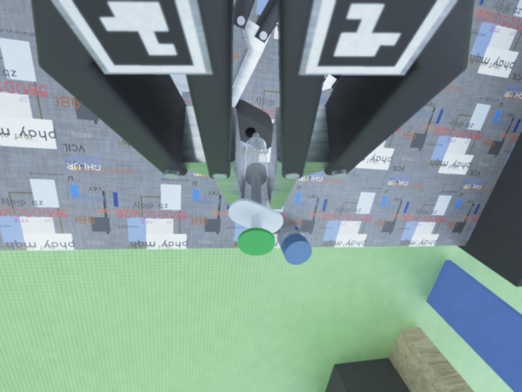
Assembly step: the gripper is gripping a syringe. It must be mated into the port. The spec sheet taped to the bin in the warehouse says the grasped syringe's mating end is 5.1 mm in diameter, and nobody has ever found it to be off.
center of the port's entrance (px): (250, 132)
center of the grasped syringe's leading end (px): (256, 135)
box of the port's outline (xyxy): [245, 127, 256, 137]
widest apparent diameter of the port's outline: 11 px
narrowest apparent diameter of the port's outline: 10 px
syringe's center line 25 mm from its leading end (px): (256, 154)
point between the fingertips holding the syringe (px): (256, 190)
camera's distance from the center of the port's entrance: 19.8 cm
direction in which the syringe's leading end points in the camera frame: [-0.02, -0.63, 0.77]
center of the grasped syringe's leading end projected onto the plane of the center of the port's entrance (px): (254, 130)
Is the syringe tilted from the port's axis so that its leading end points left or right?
right
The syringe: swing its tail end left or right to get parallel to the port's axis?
right
